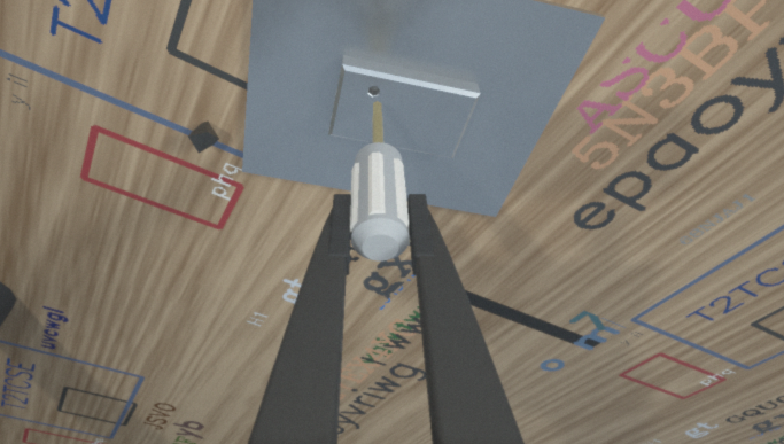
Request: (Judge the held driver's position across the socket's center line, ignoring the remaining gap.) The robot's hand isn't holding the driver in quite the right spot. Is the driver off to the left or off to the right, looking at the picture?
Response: It's off to the right.

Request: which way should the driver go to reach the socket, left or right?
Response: left

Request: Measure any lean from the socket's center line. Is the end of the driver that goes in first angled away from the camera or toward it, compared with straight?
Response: away
